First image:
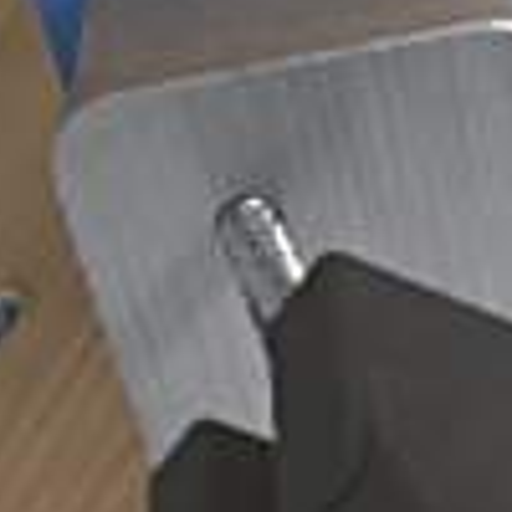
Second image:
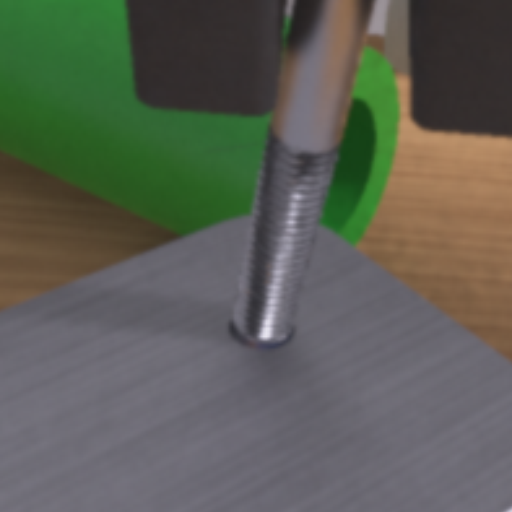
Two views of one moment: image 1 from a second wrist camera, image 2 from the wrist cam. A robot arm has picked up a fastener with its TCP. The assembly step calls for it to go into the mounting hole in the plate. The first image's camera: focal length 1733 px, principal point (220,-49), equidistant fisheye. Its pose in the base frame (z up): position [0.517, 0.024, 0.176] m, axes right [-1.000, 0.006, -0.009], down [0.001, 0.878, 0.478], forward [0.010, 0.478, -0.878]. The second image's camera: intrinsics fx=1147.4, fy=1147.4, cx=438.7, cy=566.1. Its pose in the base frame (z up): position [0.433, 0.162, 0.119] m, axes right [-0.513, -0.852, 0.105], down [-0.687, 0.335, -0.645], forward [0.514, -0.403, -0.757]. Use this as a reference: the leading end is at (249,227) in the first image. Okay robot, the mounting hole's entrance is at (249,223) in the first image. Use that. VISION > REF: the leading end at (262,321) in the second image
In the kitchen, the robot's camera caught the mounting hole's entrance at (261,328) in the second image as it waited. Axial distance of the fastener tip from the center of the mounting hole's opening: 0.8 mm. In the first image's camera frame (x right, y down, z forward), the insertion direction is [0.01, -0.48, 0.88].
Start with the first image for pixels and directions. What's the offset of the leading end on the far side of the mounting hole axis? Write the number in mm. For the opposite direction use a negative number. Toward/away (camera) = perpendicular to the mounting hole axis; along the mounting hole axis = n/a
-0.1
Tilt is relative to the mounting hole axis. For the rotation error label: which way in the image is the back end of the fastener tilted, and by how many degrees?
Right, 13°
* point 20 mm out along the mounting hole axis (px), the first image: (250,366)
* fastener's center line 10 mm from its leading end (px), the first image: (274,287)
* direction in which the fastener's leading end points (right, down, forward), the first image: [-0.21, -0.40, 0.89]
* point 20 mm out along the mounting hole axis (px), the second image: (259,138)
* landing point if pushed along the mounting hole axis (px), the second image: (262,327)
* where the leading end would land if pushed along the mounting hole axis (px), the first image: (249,222)
